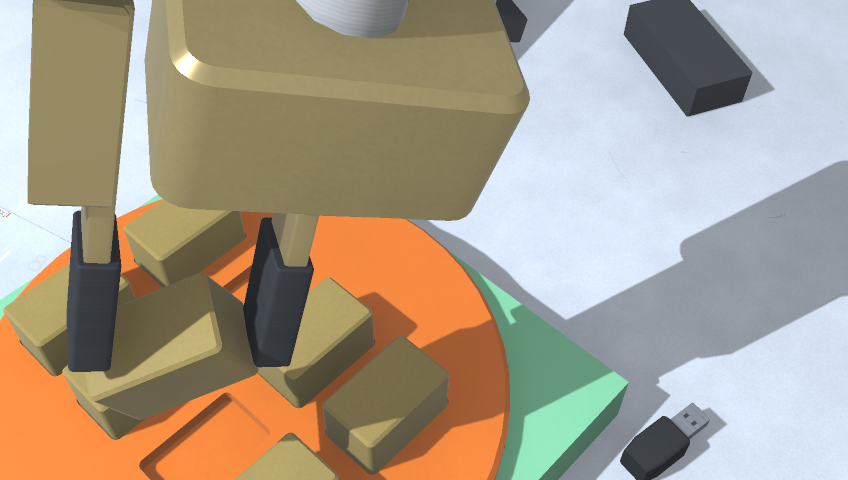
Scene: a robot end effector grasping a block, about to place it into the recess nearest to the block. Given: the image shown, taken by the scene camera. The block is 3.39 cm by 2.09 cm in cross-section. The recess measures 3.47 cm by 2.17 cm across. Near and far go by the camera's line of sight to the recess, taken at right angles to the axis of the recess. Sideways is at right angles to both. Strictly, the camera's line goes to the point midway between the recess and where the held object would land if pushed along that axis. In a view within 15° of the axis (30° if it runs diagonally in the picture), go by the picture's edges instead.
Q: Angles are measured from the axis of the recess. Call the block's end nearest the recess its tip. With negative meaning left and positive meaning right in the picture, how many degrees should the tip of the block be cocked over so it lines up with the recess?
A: -20°
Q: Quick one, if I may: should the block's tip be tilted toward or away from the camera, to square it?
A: Toward
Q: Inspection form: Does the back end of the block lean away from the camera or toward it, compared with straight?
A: The back end leans 8° toward the camera.
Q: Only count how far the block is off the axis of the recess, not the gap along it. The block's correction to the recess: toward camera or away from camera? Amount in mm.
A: Away from camera, 6 mm.
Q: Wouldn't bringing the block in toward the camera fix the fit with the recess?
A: No
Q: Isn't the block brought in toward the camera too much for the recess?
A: Yes
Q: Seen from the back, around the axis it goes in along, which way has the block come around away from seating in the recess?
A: Clockwise
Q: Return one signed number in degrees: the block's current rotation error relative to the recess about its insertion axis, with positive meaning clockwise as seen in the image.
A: 31
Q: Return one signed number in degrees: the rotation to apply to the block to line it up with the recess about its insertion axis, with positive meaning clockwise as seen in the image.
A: -31
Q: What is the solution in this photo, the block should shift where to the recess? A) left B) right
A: A
